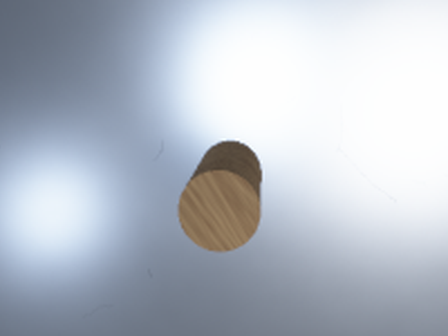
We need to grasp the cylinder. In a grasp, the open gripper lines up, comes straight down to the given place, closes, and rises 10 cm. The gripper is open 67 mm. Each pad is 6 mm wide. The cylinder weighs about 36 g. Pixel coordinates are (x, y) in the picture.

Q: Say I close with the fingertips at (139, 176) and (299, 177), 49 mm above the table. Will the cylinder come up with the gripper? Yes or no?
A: Yes
